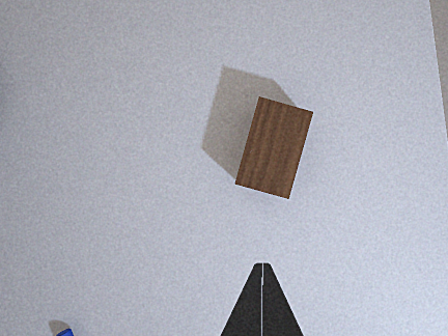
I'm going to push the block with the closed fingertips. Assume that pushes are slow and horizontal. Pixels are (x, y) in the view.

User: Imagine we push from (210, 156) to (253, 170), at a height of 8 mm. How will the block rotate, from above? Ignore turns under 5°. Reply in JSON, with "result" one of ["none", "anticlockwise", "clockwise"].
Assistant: {"result": "anticlockwise"}
